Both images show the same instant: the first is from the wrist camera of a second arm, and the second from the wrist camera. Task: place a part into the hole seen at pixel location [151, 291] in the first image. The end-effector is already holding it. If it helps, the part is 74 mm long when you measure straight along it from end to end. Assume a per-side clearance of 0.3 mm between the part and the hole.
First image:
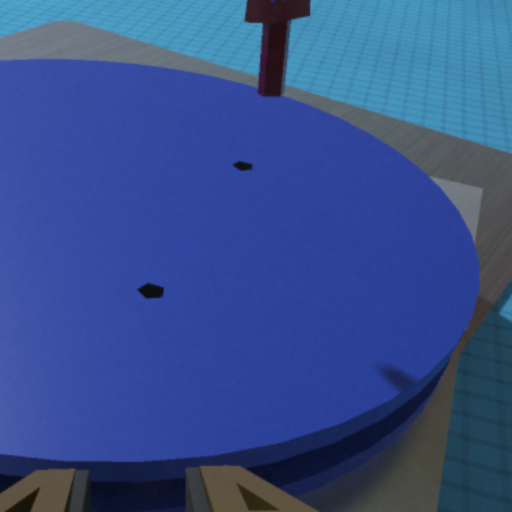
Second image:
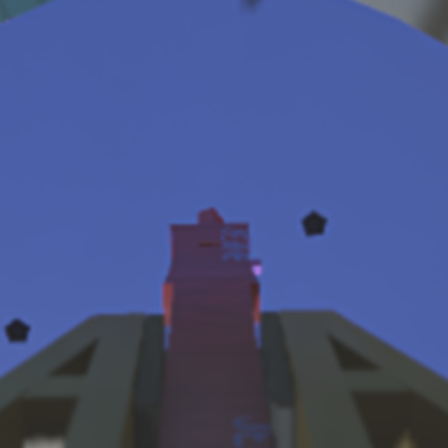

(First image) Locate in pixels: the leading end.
x=271, y=94
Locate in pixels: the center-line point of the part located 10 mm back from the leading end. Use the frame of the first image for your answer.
x=277, y=20
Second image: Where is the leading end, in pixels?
x=209, y=220
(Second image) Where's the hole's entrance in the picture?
x=314, y=224
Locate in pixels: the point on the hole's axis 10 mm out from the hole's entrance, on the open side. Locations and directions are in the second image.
x=324, y=229
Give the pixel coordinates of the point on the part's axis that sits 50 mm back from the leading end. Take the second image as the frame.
x=213, y=360
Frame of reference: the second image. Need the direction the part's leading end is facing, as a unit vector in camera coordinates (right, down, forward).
[0.04, -0.27, 0.96]
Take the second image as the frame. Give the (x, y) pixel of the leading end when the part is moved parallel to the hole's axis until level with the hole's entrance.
x=198, y=206
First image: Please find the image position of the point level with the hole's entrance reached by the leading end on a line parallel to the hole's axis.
x=237, y=256
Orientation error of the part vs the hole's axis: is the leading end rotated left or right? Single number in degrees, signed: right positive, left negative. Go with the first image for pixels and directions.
7
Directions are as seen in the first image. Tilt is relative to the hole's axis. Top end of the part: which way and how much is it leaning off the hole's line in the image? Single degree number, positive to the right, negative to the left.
-7°
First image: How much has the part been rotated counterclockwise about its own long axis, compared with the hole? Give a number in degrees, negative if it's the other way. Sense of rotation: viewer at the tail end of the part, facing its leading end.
-18
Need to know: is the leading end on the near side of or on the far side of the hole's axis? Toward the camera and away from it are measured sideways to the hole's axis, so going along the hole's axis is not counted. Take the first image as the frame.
Far side
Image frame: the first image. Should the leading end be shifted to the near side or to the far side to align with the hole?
Near side
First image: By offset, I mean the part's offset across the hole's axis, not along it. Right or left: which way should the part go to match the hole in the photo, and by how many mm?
Left, 13.6 mm
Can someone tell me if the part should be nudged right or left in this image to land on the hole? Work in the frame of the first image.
It should be nudged left.
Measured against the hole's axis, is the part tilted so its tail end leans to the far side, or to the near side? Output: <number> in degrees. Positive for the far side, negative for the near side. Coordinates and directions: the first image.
9
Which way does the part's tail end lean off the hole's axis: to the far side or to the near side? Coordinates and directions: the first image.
Far side
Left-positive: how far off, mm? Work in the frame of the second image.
19.9 mm
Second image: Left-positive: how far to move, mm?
-19.9 mm
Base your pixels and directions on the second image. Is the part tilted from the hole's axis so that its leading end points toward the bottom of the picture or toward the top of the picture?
Up
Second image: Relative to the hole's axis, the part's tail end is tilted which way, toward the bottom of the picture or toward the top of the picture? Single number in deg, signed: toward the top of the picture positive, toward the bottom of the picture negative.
-11
